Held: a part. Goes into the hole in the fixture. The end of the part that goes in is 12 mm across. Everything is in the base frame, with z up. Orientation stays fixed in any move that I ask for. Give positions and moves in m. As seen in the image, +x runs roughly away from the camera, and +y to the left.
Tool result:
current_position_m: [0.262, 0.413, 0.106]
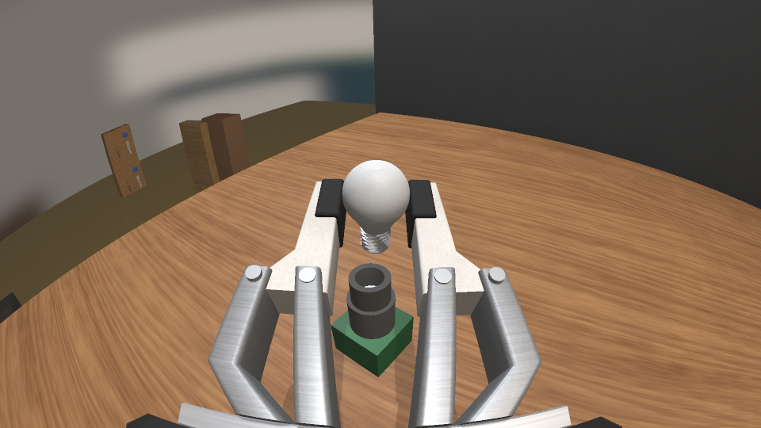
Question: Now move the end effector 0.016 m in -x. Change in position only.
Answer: [-0.016, 0.000, 0.000]
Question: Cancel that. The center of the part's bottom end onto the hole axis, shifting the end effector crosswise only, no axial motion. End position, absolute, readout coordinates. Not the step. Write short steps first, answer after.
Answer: Now at [0.262, 0.413, 0.106]
Move by [0.003, 0.004, 0.000]
x: 0.262 + 0.003 = 0.265
y: 0.413 + 0.004 = 0.417
z: 0.106 + 0.000 = 0.106
Answer: [0.265, 0.417, 0.106]
